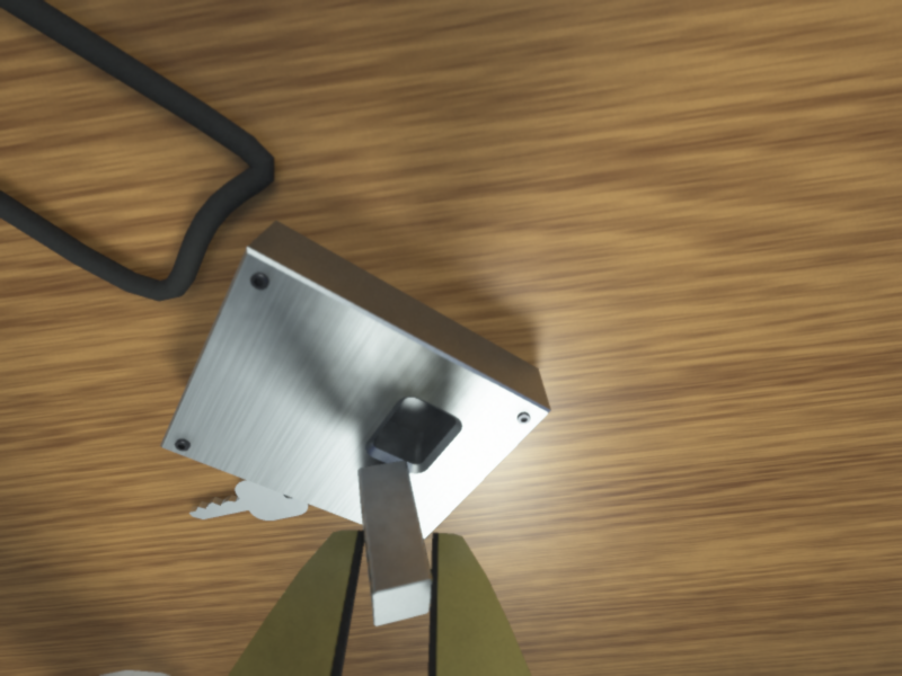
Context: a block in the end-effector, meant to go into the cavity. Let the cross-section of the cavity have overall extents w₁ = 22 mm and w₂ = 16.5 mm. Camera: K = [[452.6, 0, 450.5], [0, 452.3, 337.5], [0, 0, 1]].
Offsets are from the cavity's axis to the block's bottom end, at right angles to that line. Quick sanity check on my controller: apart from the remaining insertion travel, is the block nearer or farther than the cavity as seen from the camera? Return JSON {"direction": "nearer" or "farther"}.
{"direction": "farther"}
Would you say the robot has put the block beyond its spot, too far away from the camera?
Yes
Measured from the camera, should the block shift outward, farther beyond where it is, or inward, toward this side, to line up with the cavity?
Inward
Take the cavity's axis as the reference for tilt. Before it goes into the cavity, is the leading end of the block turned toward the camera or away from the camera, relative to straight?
toward
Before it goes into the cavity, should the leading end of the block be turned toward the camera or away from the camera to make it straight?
away
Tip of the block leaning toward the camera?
Yes
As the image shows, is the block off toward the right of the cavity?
No
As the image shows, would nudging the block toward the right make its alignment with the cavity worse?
No
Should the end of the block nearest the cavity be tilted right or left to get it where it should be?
right
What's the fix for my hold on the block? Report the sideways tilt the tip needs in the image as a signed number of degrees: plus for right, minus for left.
15°
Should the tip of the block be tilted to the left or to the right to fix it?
The tip should be tilted to the right.
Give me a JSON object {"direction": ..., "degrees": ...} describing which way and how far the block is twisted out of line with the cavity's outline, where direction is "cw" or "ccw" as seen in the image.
{"direction": "ccw", "degrees": 29}
